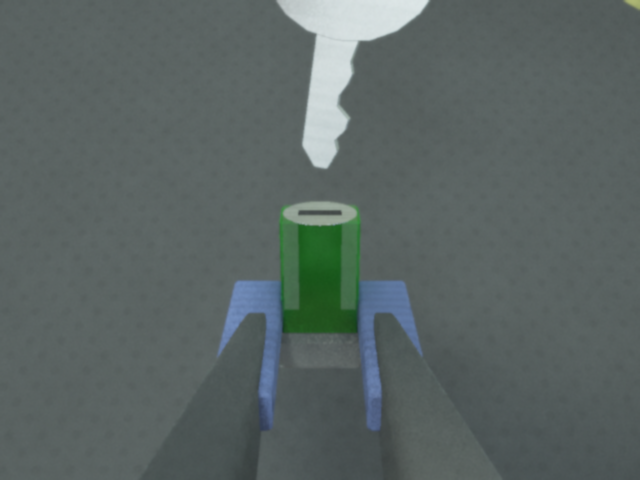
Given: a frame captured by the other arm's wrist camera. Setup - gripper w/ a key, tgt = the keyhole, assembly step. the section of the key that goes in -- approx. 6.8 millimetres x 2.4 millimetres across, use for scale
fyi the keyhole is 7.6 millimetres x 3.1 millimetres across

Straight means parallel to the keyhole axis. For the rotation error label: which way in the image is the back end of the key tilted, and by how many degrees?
Right, 8°

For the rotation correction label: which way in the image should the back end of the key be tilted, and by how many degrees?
Left, 8°

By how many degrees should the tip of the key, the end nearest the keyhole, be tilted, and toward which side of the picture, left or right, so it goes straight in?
8° to the right

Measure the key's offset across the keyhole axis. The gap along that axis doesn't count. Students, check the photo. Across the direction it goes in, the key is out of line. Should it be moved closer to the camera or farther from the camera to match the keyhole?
Farther

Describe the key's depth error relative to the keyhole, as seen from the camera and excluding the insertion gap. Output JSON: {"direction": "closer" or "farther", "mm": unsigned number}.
{"direction": "closer", "mm": 3.0}

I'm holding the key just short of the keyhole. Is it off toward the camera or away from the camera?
It's off toward the camera.
